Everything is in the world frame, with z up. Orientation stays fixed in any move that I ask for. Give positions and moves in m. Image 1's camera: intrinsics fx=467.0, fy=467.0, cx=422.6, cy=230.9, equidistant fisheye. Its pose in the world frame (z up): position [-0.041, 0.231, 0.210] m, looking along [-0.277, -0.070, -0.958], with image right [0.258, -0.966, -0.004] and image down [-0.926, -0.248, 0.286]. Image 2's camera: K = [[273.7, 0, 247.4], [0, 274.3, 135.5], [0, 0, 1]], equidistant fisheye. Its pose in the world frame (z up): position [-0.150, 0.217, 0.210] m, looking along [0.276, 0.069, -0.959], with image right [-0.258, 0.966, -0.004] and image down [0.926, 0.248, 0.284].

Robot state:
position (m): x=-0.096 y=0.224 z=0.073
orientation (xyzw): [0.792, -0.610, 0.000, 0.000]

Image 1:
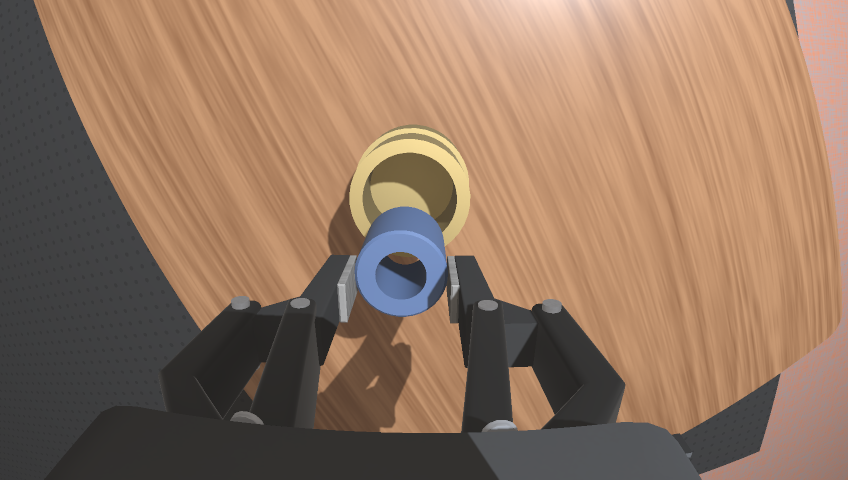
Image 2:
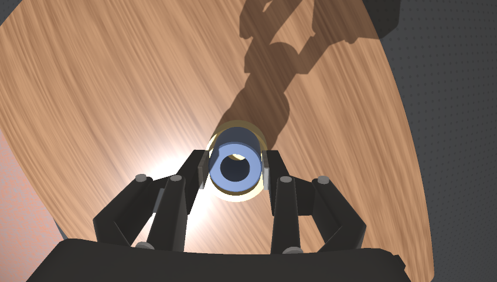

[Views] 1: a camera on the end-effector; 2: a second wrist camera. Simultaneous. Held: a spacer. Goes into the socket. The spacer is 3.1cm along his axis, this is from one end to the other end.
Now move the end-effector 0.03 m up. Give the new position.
x=-0.096 y=0.224 z=0.103
